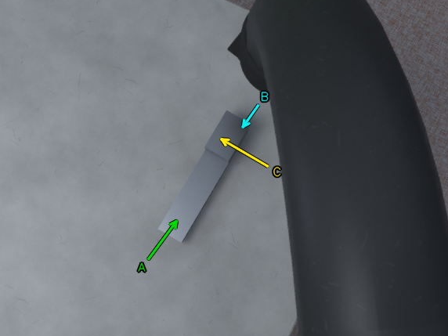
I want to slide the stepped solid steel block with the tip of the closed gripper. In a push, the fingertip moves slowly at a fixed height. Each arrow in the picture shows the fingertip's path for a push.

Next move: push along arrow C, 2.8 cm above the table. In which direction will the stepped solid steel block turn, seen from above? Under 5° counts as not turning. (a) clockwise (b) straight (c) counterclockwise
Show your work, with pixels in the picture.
The push goes from (267, 166) to (221, 139).
In the picture, it goes mostly left.
The center of mass is at (211, 166).
The push's line passes above the center of mass.
Pushing left, above the center of mass, turns it counterclockwise.
Answer: c
